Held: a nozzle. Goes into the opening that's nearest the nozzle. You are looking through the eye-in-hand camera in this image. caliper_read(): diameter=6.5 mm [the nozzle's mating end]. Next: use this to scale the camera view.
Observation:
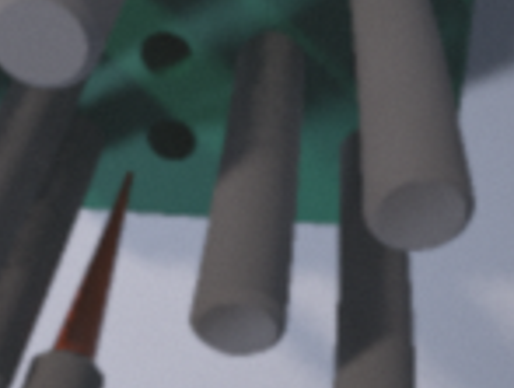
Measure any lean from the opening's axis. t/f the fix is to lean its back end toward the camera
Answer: true

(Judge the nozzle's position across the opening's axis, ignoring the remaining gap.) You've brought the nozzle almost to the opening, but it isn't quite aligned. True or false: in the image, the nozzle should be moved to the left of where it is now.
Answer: False

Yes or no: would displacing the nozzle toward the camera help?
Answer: Yes

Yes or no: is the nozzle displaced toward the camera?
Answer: No
